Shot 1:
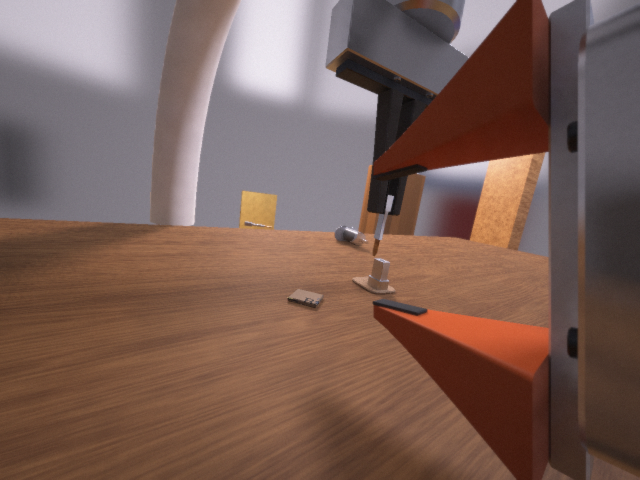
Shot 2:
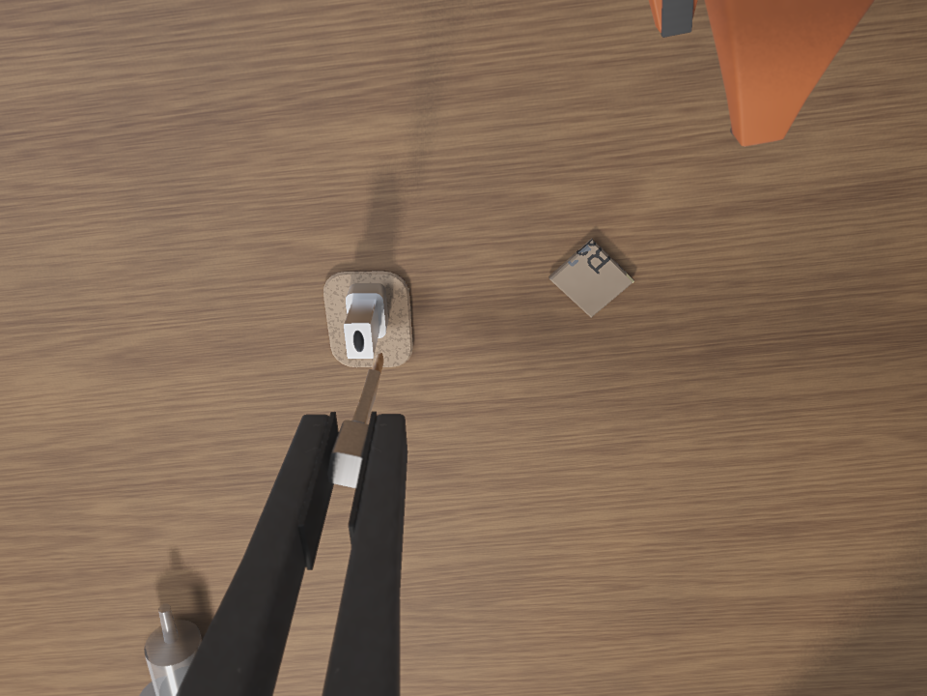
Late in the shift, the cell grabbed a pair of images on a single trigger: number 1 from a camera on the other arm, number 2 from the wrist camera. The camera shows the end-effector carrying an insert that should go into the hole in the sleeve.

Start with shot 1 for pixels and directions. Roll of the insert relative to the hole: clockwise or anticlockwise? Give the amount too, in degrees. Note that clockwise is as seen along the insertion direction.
14° clockwise

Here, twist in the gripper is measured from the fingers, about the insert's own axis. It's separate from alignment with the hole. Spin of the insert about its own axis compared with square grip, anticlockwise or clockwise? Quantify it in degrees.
14° clockwise

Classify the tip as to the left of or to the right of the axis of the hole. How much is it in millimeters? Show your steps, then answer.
Tip at (373, 255), hole at (382, 260)
Gap along the axis ≈ 2.9 mm
Pushed straight in, it lands at (373, 259)
Its miss has a component of 8.9 px to the left
Scale that way ≈ 1.22 px/mm
Offset = 8.9 / 1.22 = 7.3 mm
Answer: 7.3 mm left

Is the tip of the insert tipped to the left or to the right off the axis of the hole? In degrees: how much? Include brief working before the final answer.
Tip at (373, 255)
30 mm back along its center line: (381, 220)
If it were straight, that would be at (380, 220)
The difference has a component of 1.6 px to the right
At about 1.25 px/mm, that's 1.6 / 1.25 = 1.3 mm
Its tail end leans asin(1.3 / 30) = 2° that way, so its tip points to the left
Answer: 2° left
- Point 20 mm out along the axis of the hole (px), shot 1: (386, 237)
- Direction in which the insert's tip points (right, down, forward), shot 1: [-0.18, 0.97, 0.17]
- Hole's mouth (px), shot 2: (358, 341)
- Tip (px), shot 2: (380, 357)
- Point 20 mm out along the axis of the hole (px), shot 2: (347, 378)
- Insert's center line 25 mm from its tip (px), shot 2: (365, 405)
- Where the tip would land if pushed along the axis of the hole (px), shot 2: (381, 352)
